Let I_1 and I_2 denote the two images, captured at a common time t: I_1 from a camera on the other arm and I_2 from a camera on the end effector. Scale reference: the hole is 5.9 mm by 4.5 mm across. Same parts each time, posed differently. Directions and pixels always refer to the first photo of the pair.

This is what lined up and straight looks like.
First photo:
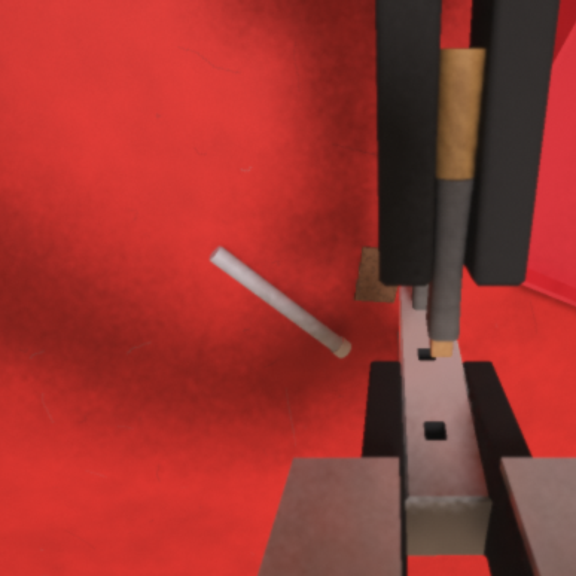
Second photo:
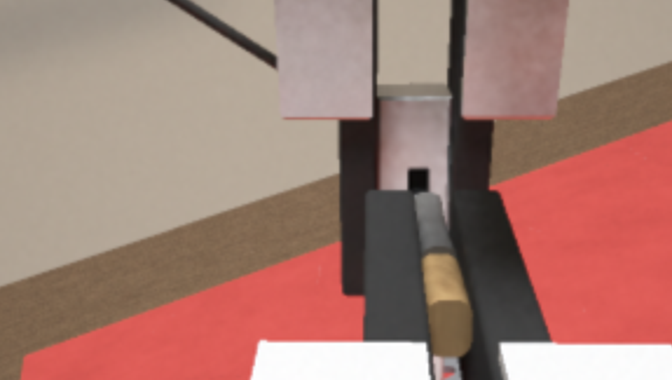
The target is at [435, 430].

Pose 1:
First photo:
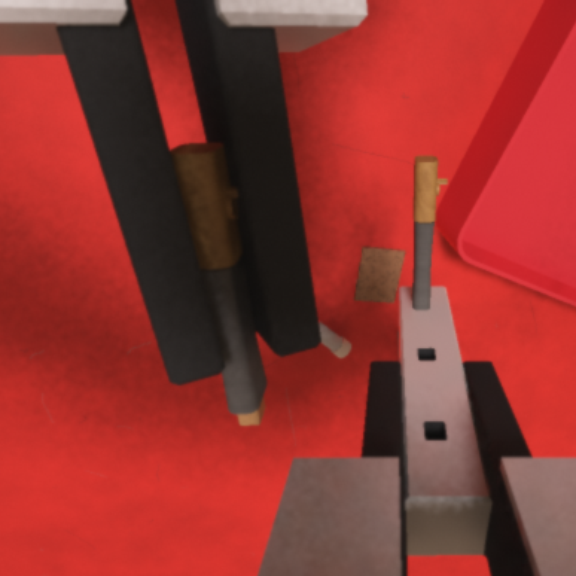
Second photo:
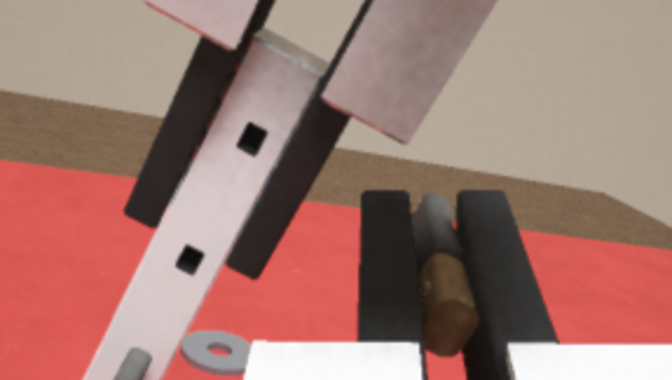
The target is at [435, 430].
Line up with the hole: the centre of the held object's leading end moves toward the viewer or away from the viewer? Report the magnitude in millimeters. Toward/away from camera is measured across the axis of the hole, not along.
Away, 1.7 mm

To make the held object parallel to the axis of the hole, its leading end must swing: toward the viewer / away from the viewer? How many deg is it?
0 degrees

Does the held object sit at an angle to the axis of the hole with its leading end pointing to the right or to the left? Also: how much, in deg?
0 degrees

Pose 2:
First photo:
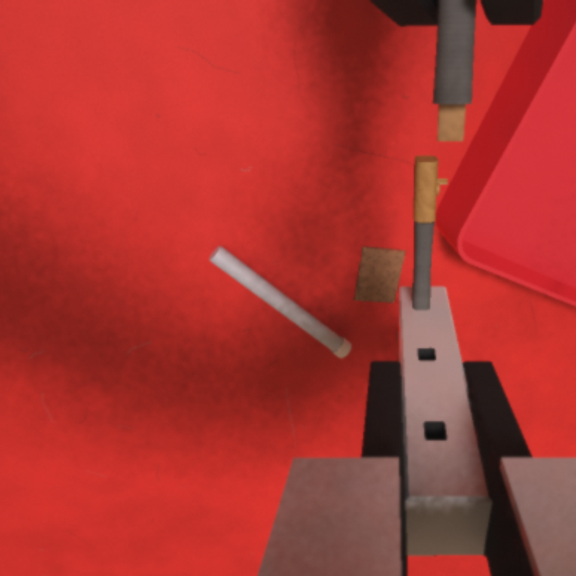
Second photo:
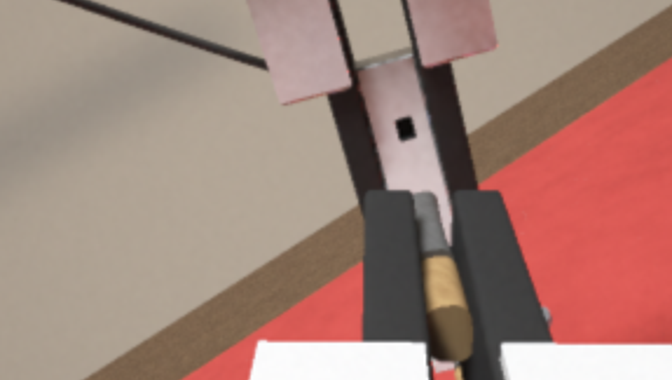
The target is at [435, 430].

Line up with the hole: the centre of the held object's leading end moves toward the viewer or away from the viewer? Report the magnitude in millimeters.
Toward, 3.7 mm

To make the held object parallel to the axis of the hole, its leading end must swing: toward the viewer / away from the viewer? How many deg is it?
Away, 2 degrees

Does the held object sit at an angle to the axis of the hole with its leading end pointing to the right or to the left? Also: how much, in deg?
Right, 1 degree

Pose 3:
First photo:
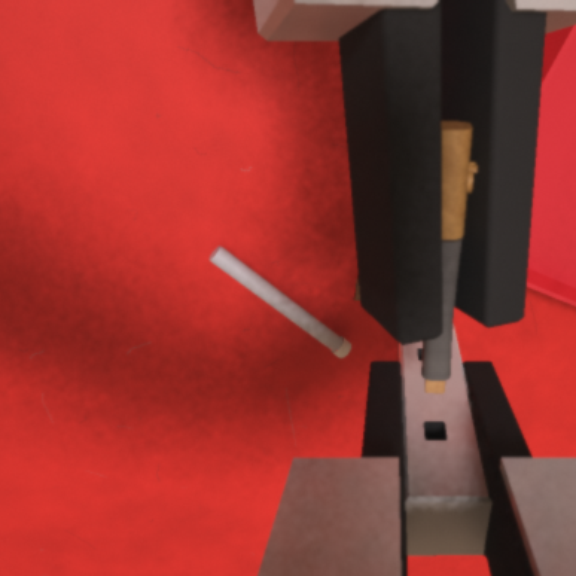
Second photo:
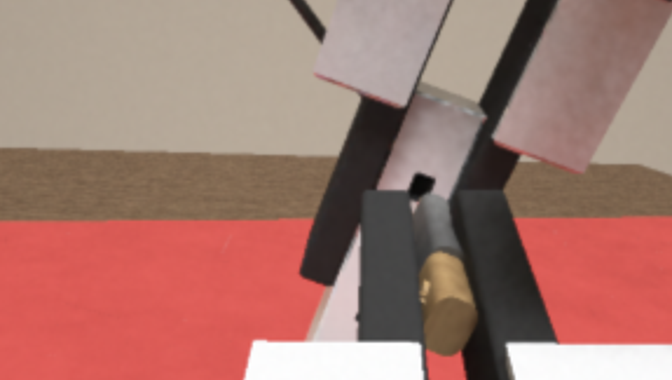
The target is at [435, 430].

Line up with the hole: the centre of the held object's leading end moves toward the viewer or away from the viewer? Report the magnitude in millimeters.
Toward, 1.3 mm

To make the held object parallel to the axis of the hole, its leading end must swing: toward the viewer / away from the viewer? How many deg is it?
0 degrees

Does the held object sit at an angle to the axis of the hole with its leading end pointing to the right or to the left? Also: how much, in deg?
0 degrees
